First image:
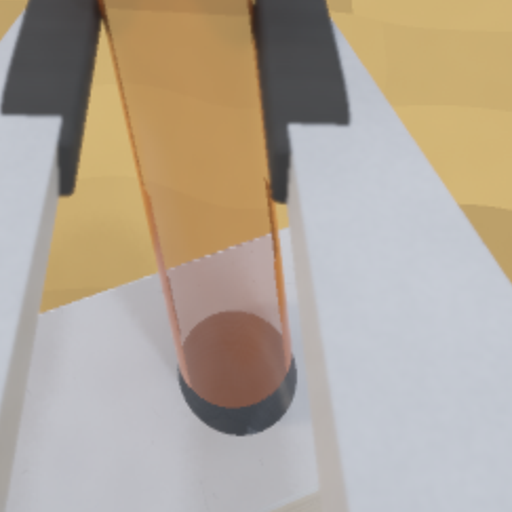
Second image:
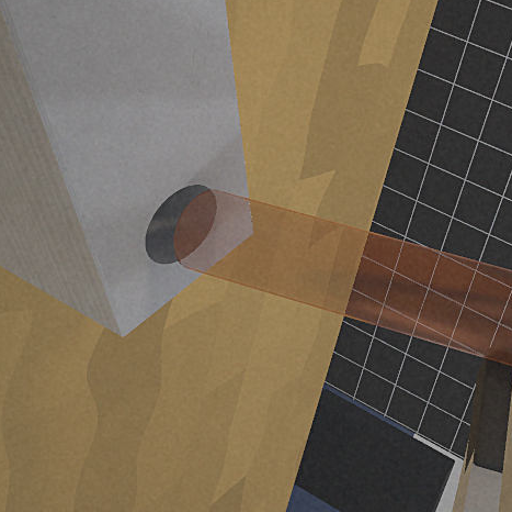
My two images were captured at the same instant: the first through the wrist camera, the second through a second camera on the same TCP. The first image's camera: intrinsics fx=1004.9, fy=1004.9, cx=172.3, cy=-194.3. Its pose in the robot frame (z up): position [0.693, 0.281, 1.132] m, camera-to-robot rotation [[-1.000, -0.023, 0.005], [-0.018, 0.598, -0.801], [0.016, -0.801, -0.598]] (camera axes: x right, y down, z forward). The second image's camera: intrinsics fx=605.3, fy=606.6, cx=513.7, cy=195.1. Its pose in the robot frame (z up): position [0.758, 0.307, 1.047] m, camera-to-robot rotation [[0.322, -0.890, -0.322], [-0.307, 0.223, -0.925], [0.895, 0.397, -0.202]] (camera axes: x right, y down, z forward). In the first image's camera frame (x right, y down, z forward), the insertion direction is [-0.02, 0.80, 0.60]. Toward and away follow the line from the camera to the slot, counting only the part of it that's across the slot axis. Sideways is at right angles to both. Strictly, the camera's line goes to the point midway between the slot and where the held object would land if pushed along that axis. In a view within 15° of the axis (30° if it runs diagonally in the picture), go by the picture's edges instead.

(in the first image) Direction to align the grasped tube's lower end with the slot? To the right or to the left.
Right
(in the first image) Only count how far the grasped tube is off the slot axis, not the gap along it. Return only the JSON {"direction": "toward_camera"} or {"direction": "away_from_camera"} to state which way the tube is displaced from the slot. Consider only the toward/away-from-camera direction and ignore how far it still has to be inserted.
{"direction": "away_from_camera"}
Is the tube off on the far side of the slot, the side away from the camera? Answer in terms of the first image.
Yes
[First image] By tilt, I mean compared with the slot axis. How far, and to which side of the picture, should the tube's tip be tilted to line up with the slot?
9.0° to the left
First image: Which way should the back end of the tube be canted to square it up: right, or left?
It should be canted right.
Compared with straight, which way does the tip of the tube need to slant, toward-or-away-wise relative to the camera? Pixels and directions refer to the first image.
Away from the camera
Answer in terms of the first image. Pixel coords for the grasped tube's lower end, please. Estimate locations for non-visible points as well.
[234, 351]
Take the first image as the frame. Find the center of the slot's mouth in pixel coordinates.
[237, 370]
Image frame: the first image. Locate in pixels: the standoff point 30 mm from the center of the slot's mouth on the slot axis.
[247, 280]
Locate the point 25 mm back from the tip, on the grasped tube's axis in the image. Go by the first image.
[219, 261]
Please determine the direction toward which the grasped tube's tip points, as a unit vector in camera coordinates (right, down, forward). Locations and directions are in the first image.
[0.13, 0.85, 0.51]
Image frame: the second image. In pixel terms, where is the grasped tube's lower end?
[201, 228]
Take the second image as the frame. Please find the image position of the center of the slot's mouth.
[183, 224]
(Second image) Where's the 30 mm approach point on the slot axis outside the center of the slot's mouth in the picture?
[286, 278]
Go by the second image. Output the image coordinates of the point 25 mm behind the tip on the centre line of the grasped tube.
[295, 255]
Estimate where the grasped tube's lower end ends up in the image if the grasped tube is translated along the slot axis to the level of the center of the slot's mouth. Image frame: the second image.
[187, 221]
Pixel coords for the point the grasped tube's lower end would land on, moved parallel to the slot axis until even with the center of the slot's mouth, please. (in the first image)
[233, 363]
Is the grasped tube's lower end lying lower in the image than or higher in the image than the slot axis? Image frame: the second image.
Higher
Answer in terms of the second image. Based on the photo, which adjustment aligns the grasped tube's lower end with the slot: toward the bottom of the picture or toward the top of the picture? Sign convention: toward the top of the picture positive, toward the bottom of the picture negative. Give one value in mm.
-1.1
